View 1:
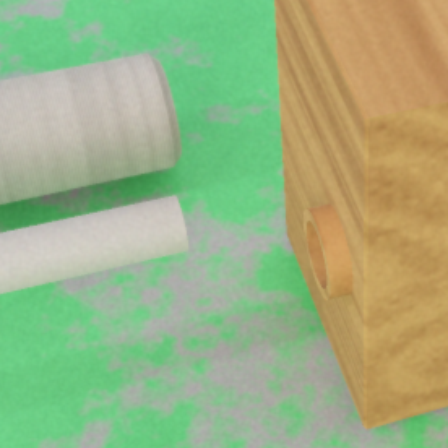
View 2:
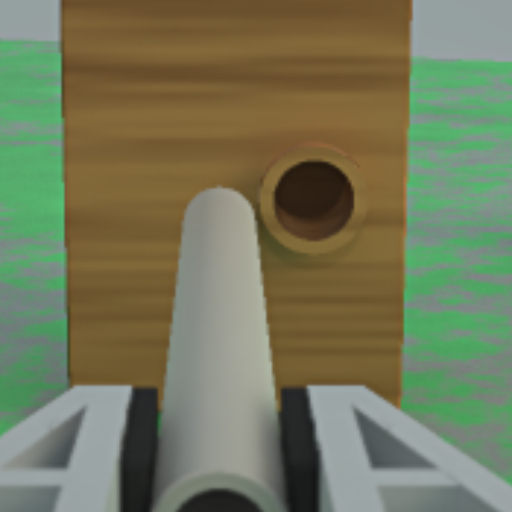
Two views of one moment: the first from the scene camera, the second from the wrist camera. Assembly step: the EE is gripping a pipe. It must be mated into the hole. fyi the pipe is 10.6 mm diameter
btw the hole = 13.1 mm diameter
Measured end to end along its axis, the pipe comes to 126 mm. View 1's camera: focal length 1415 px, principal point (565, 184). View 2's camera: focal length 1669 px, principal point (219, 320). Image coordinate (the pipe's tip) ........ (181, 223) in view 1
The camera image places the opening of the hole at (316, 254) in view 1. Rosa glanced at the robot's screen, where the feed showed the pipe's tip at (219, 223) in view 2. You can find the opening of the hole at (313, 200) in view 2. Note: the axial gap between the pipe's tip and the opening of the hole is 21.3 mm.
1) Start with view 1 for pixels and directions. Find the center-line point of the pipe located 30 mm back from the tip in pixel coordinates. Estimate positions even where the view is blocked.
(12, 260)
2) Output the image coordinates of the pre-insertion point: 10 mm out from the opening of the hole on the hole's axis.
(263, 267)
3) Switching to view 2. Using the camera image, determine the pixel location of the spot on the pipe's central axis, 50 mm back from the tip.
(219, 300)
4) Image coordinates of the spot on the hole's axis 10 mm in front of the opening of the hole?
(317, 211)
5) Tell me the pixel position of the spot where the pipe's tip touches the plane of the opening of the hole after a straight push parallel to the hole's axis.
(219, 198)
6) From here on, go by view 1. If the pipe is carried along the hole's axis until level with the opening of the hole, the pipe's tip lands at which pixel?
(293, 198)
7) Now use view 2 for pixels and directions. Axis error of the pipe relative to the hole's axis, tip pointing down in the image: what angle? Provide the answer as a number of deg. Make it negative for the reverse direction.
0
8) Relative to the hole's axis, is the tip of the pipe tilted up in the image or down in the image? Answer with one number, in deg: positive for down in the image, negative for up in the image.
0
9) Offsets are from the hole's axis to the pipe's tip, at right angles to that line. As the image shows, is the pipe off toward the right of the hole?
No
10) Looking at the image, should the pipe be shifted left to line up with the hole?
No
